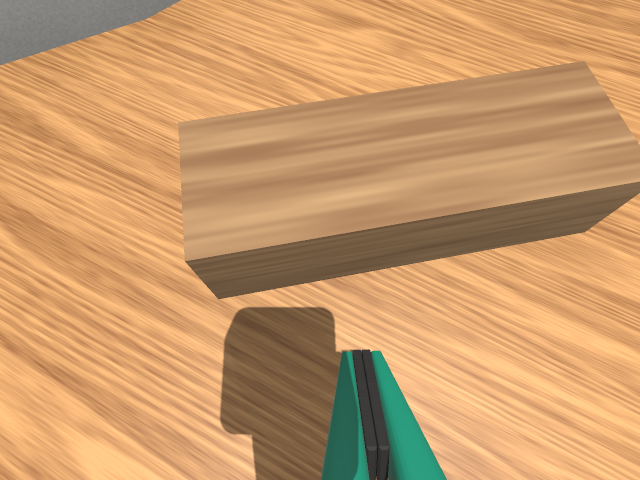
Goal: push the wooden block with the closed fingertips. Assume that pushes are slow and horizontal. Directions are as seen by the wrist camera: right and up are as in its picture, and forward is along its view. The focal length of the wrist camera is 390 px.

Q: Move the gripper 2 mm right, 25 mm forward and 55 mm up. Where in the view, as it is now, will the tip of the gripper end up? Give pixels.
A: (357, 167)

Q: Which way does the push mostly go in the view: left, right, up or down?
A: up

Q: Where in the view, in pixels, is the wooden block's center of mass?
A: (398, 181)

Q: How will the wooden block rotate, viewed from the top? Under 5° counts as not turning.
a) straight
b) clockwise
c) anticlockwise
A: b

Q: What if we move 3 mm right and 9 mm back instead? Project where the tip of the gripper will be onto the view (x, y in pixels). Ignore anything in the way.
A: (375, 375)

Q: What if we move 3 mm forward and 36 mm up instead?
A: (359, 224)

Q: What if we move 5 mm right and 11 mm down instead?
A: (380, 405)
